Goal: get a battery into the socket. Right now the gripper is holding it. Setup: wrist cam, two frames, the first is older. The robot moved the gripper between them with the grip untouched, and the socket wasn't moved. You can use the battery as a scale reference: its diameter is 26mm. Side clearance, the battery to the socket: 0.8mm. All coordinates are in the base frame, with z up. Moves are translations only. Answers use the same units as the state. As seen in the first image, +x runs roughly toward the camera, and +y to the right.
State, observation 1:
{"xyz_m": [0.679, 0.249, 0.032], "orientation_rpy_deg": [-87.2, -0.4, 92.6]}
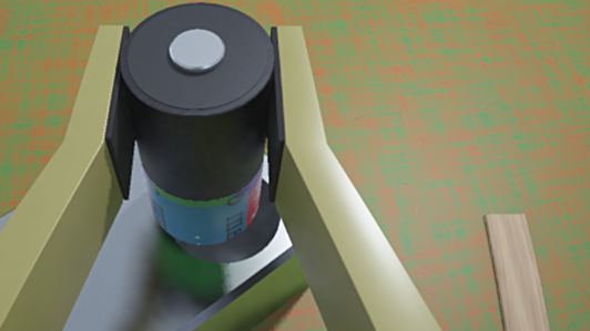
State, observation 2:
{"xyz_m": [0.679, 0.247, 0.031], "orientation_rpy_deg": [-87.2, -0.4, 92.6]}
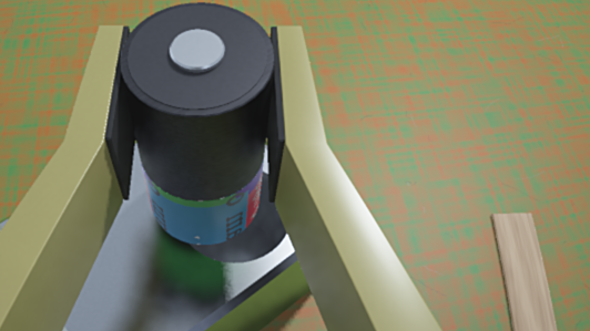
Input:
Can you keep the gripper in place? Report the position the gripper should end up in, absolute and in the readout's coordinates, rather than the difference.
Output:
[0.679, 0.247, 0.031]

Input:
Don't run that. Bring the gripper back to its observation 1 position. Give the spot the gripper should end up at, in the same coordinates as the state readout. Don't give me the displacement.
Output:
[0.679, 0.249, 0.032]
